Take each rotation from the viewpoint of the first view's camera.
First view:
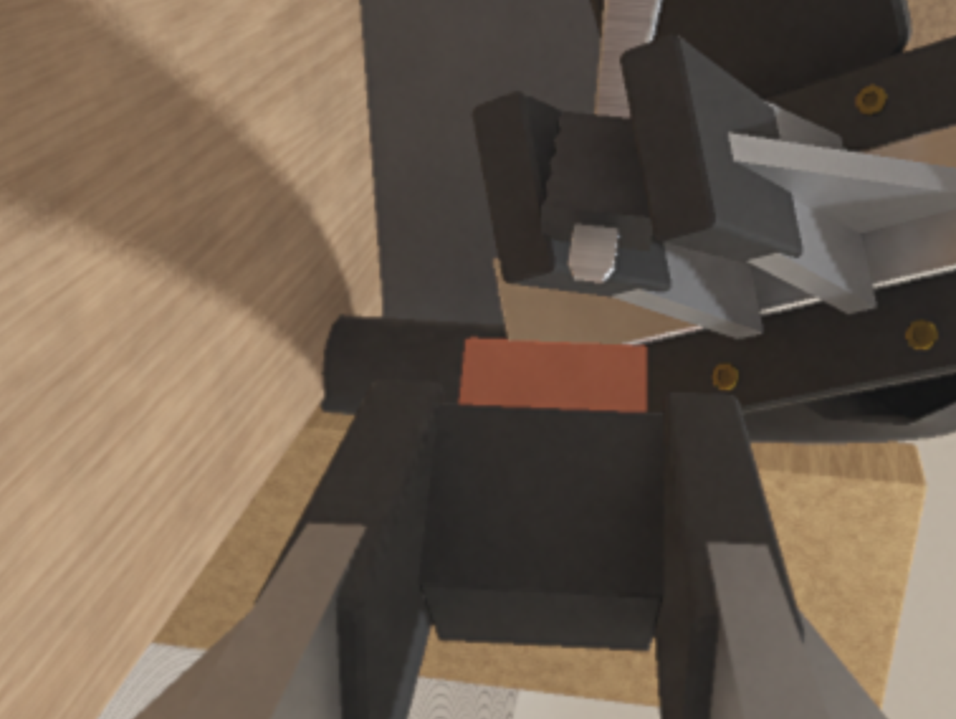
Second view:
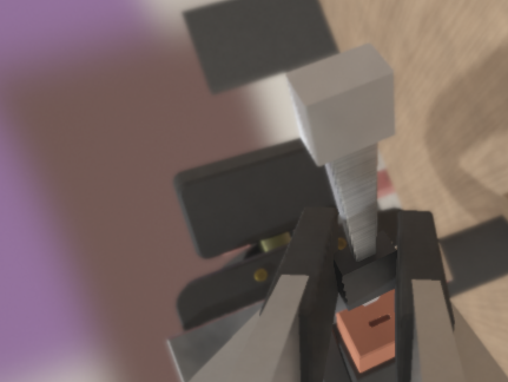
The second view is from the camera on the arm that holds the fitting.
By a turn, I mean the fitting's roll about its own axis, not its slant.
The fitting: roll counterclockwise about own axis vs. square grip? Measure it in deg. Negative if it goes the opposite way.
-29.1

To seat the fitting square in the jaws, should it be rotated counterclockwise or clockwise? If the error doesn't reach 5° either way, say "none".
Counterclockwise
